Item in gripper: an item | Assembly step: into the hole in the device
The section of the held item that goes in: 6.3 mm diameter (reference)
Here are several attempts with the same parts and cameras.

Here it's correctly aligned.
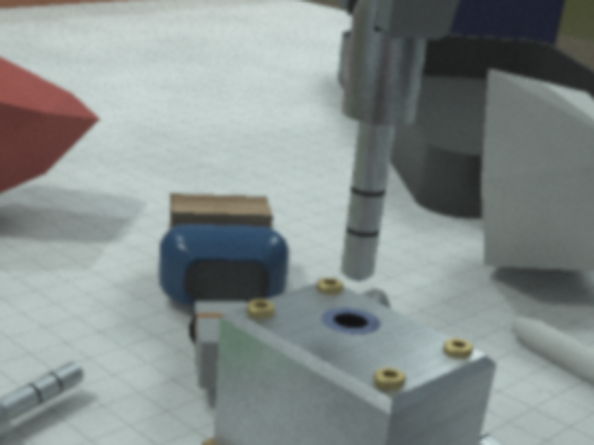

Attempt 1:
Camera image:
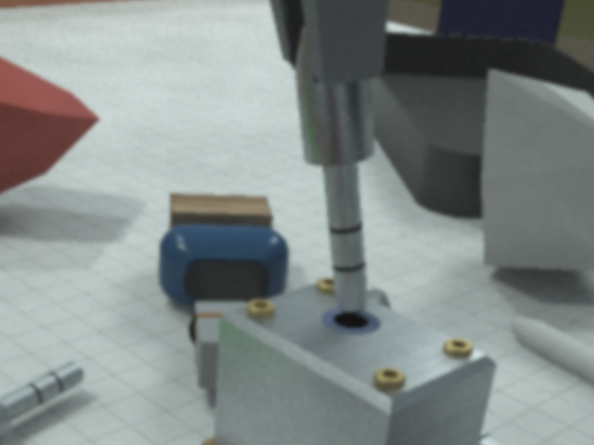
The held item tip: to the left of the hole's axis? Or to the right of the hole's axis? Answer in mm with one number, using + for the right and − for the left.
0.1
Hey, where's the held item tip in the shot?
(352, 309)
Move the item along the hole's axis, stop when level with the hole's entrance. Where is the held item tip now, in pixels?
(351, 316)
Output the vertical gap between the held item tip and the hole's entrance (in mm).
1.5

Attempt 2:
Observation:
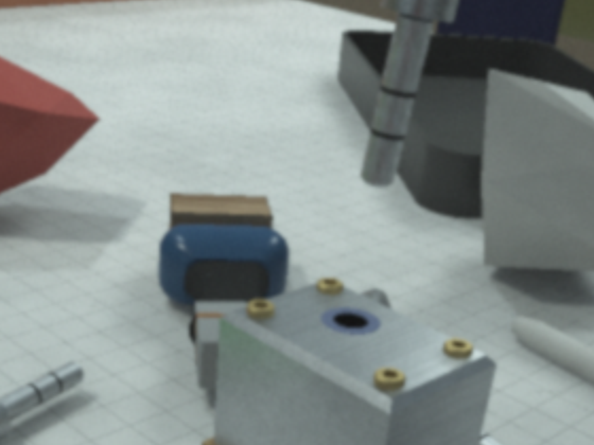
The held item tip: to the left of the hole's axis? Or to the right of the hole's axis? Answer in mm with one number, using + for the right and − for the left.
1.2
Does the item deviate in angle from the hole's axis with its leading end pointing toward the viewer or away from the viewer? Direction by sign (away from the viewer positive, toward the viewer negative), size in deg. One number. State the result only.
-3
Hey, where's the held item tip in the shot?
(375, 183)
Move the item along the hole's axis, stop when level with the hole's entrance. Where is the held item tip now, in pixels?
(359, 304)
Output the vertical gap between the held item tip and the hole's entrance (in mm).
24.7

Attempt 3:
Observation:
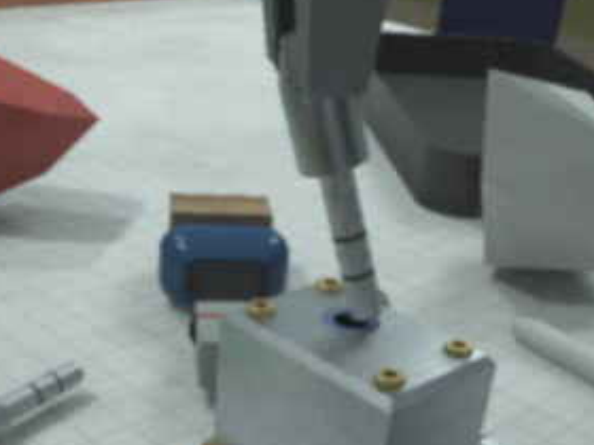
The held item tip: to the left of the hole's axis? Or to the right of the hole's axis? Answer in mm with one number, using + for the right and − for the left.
3.1
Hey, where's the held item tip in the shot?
(367, 317)
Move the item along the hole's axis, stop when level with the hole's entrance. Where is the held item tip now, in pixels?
(366, 326)
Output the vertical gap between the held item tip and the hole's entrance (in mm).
2.1

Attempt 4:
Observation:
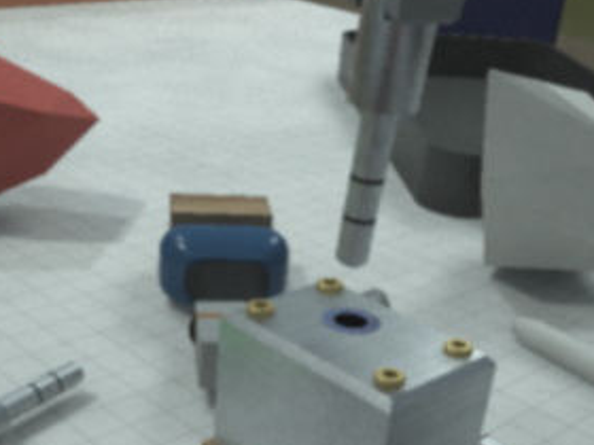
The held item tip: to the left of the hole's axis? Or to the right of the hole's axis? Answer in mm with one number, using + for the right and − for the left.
-1.5
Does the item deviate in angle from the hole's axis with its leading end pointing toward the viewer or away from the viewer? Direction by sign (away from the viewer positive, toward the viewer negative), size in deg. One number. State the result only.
2
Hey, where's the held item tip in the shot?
(350, 262)
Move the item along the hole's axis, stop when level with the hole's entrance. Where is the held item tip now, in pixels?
(343, 315)
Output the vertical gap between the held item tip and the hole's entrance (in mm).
11.1

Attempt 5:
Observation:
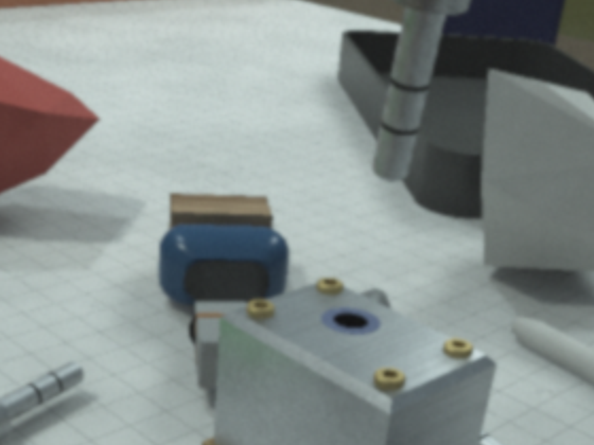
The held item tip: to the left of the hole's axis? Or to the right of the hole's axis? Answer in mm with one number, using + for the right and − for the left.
3.3
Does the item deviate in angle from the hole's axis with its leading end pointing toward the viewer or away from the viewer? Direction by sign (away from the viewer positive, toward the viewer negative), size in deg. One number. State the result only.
9
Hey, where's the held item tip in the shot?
(388, 175)
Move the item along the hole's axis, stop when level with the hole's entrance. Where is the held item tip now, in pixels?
(367, 325)
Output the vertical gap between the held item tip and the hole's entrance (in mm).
29.4

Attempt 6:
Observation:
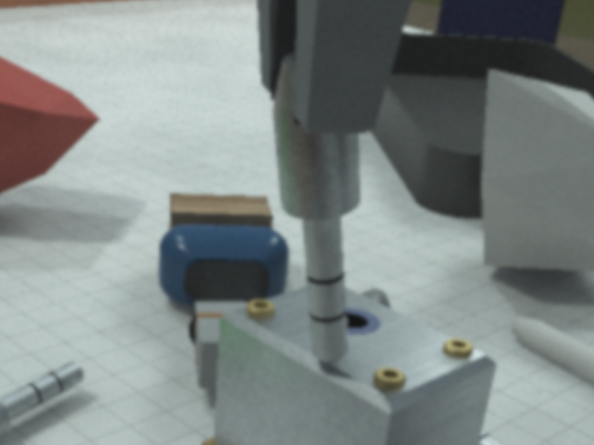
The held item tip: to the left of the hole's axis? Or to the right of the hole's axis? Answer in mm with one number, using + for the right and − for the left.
-3.0
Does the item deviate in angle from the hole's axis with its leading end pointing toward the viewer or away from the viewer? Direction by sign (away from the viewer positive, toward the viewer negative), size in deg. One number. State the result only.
8
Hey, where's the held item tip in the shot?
(330, 355)
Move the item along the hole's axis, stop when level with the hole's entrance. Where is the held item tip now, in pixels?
(329, 360)
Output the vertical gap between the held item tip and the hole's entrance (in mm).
1.0

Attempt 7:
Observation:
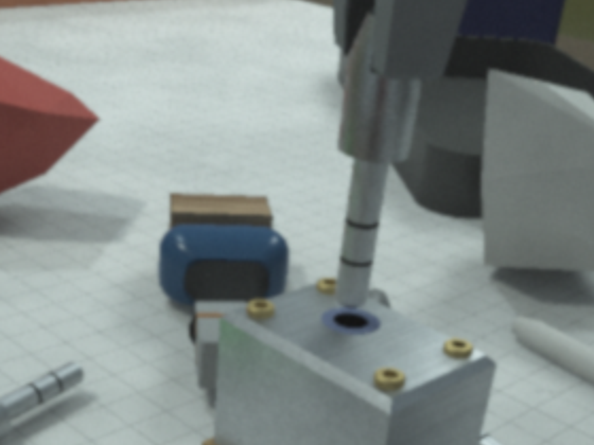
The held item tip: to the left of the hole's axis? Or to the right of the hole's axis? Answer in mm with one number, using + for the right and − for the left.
-0.6
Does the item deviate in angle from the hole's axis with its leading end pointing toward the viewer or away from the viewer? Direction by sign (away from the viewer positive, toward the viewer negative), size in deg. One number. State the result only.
2
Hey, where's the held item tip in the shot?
(350, 302)
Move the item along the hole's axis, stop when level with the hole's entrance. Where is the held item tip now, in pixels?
(348, 317)
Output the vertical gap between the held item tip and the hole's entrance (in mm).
3.1
